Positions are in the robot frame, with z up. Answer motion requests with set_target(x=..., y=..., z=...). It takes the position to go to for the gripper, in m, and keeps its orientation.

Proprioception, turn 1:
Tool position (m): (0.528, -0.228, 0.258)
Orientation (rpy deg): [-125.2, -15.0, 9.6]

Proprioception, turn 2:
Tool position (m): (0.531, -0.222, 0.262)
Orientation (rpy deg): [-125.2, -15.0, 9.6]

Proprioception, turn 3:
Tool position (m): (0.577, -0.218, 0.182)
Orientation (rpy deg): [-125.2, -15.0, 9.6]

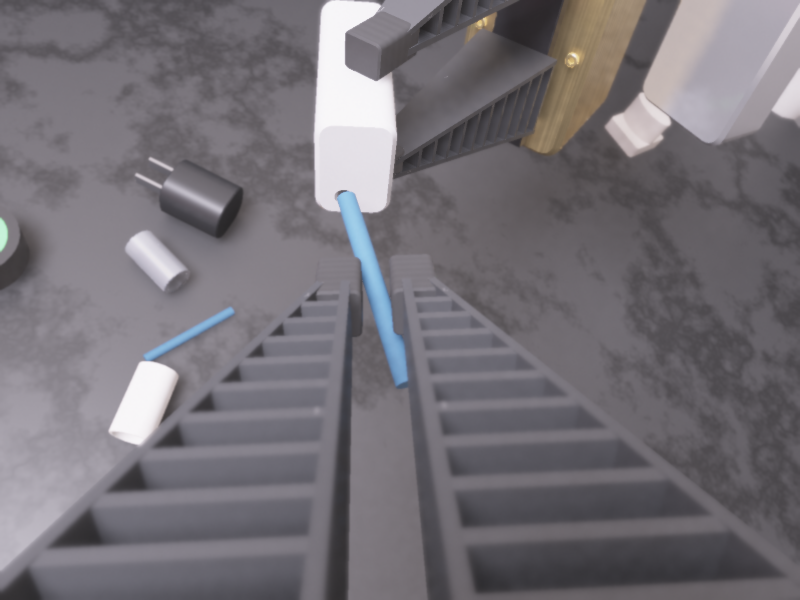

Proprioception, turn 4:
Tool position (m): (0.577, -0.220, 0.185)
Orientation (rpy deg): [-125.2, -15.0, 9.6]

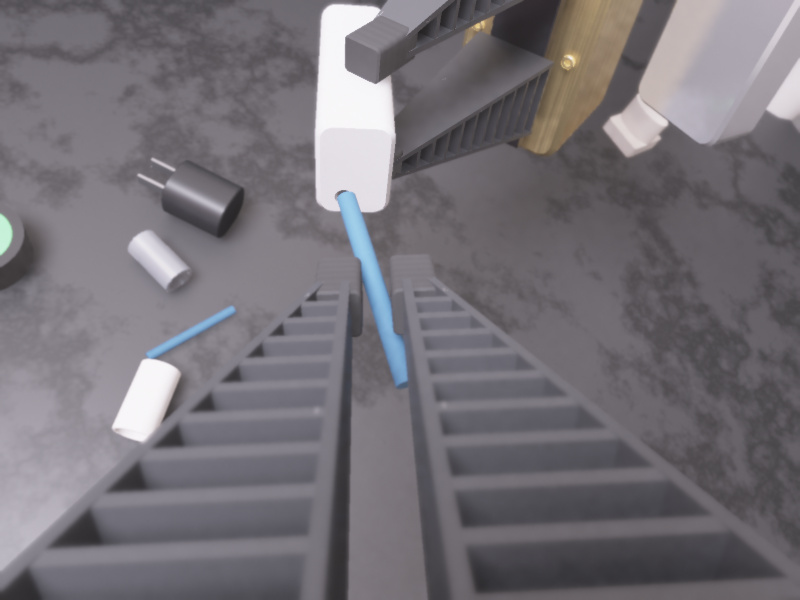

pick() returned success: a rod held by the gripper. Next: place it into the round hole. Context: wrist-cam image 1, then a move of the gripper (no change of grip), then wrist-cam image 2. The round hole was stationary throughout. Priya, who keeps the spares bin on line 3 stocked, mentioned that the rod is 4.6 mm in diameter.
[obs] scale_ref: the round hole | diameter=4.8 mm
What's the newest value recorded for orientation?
[-125.2, -15.0, 9.6]
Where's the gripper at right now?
(0.577, -0.220, 0.185)
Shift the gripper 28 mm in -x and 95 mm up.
set_target(x=0.549, y=-0.220, z=0.280)
